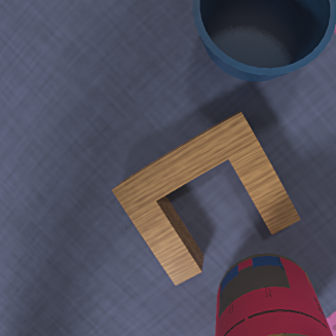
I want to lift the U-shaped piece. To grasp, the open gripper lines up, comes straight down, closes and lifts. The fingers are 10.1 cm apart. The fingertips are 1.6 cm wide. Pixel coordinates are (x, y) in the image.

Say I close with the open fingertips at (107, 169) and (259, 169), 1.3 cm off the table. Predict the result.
A finger hits the U-shaped piece on the way in.
